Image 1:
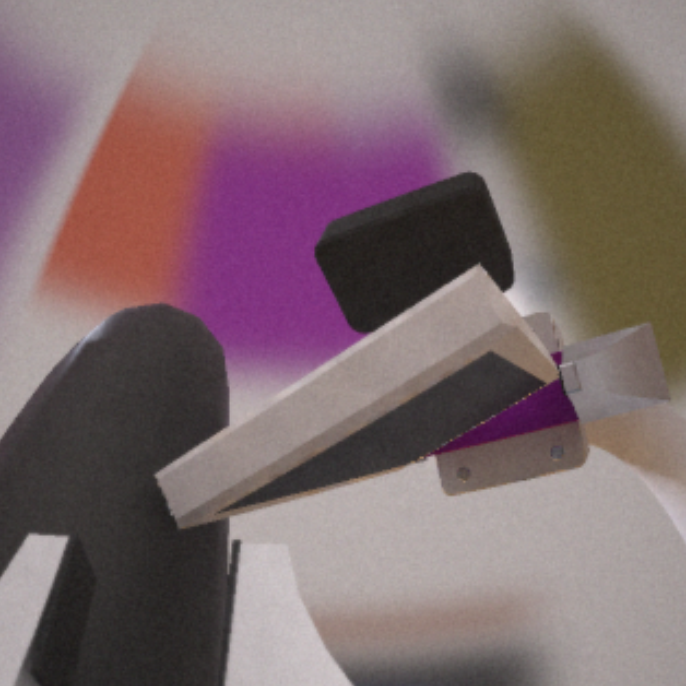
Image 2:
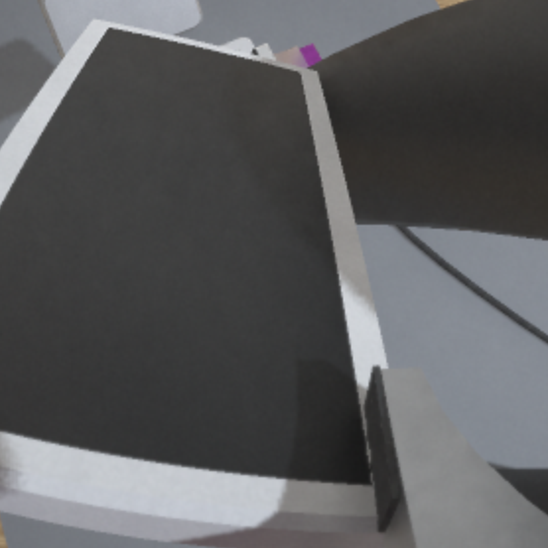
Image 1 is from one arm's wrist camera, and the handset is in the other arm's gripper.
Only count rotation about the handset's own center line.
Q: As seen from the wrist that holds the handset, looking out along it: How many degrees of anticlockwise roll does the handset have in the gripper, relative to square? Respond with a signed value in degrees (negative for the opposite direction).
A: -16
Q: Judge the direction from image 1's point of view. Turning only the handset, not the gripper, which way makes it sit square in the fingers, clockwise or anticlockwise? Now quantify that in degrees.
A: 16 degrees clockwise
